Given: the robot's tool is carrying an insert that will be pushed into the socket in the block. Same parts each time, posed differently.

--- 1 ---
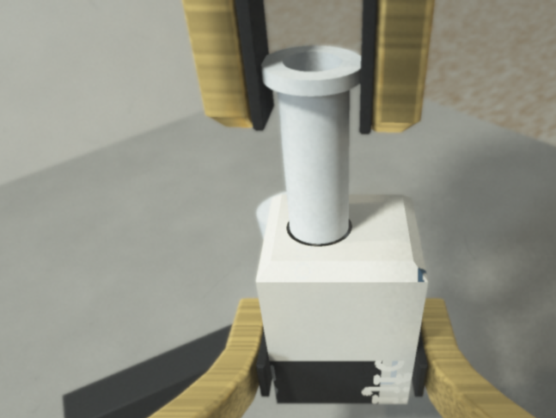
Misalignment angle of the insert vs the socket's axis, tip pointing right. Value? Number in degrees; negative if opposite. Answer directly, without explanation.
0.0
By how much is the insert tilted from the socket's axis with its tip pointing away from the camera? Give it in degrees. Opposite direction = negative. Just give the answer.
0.0
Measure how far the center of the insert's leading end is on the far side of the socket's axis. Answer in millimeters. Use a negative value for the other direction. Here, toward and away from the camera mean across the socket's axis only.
0.0
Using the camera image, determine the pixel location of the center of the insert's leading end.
[319, 225]
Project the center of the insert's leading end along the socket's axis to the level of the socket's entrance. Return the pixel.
[319, 226]
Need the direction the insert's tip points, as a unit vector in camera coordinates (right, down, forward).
[0.00, 0.71, 0.71]

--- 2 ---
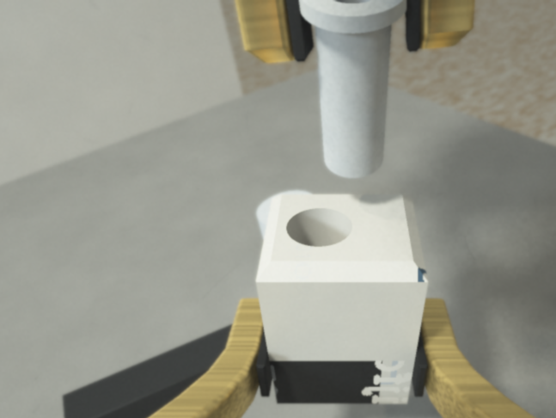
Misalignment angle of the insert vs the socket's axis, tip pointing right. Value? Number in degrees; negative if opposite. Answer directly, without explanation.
1.5
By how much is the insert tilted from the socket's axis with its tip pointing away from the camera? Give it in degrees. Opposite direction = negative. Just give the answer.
13.5
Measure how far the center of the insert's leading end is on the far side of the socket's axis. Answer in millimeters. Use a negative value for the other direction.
7.7
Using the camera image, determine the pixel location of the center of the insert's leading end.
[353, 157]
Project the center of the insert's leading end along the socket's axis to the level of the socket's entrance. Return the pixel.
[352, 202]
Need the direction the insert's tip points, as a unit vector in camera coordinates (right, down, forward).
[0.02, 0.52, 0.85]

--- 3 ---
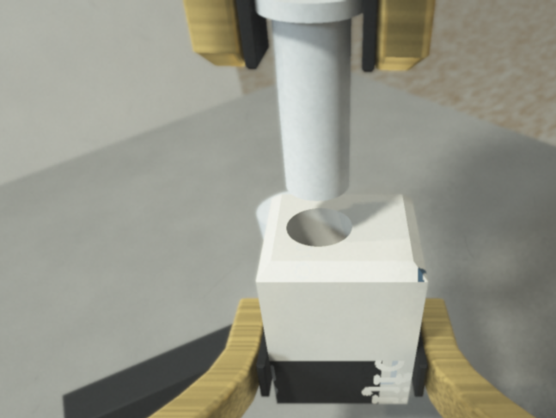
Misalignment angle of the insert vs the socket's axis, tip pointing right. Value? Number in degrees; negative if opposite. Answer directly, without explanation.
-0.1
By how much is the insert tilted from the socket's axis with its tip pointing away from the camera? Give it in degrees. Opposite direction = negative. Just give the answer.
-0.1
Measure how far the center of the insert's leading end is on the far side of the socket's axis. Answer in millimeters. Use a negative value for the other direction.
0.0
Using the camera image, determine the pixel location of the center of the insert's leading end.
[317, 183]
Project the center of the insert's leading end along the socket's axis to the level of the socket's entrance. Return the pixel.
[319, 226]
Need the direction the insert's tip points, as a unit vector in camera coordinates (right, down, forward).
[0.00, 0.71, 0.71]

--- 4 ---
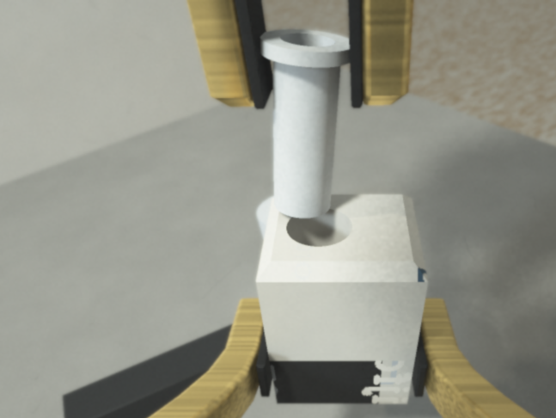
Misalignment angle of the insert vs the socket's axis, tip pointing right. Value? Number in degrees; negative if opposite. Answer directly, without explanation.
-5.2
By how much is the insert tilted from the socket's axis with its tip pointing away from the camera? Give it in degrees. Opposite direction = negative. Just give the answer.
-3.8
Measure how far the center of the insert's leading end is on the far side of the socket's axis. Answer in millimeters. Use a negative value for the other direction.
6.5
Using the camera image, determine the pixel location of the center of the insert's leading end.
[302, 203]
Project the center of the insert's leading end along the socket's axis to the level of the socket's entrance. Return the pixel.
[302, 207]
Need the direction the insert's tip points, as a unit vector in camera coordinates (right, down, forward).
[-0.08, 0.75, 0.65]

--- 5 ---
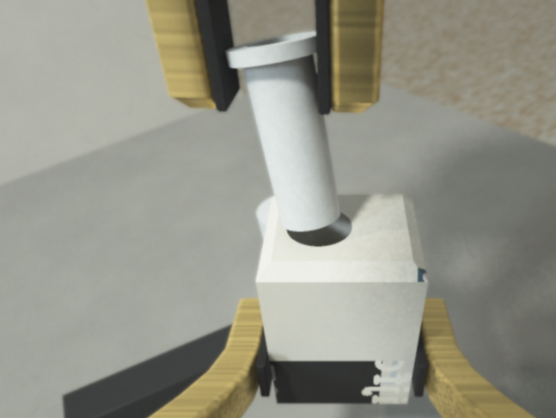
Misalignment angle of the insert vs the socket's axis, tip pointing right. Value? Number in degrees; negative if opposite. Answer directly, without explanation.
8.2
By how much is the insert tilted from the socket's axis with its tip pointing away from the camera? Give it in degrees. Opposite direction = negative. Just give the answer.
-10.9
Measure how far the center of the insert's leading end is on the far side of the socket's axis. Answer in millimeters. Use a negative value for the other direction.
-0.4
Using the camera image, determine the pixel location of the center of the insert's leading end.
[310, 217]
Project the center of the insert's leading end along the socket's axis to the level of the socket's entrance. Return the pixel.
[311, 228]
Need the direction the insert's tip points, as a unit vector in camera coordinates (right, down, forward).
[0.16, 0.81, 0.56]

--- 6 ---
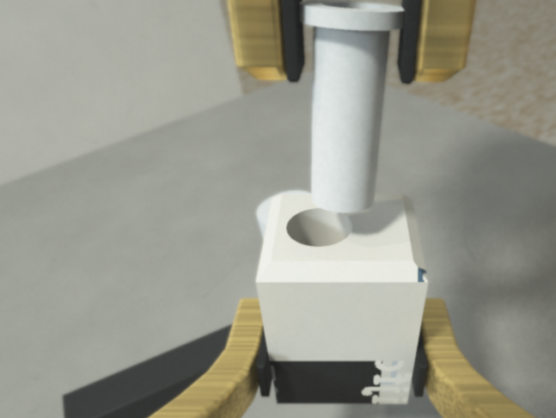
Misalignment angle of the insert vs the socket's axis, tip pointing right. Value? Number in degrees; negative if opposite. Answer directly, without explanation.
-3.0
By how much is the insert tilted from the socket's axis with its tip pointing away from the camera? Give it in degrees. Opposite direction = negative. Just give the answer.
-7.9
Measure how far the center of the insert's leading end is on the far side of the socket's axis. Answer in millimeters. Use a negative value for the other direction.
-1.5
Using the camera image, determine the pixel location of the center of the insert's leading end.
[342, 198]
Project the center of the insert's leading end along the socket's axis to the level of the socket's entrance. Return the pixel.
[342, 231]
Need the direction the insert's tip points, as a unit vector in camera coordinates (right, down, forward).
[-0.05, 0.80, 0.60]

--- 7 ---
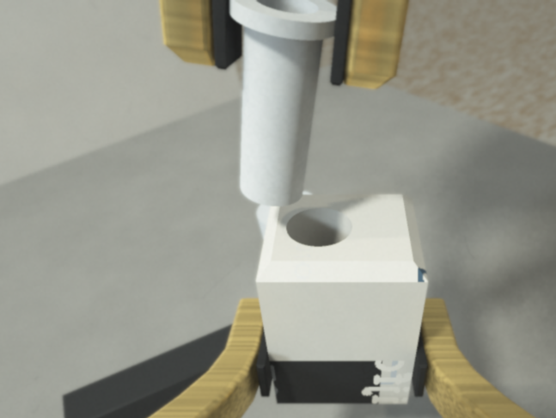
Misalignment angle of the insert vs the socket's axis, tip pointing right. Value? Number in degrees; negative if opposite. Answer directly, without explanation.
-9.9
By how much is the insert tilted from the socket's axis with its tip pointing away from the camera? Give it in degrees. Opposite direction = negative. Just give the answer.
1.7
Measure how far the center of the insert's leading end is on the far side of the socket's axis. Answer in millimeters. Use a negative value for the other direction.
1.2
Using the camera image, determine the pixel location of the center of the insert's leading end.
[271, 188]
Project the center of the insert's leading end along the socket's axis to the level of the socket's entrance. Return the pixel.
[276, 225]
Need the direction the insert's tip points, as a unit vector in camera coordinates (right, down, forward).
[-0.17, 0.69, 0.70]

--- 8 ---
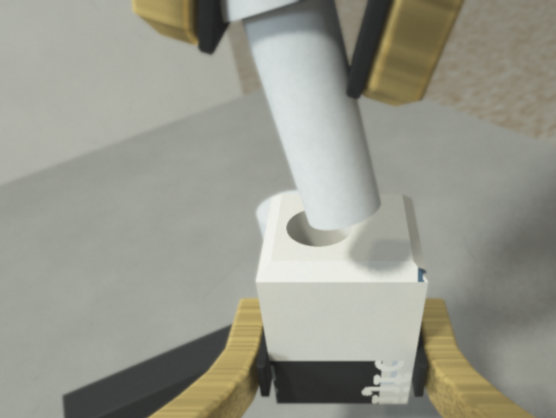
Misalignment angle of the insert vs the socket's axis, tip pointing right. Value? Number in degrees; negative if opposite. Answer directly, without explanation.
14.5
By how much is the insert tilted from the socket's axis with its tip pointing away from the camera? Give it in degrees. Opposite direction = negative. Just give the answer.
-9.5
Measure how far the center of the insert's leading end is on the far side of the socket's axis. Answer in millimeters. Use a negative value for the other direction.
-14.2
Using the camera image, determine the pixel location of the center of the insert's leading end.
[344, 210]
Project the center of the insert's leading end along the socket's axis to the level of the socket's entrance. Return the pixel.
[344, 278]
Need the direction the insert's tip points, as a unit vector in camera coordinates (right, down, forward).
[0.26, 0.78, 0.57]
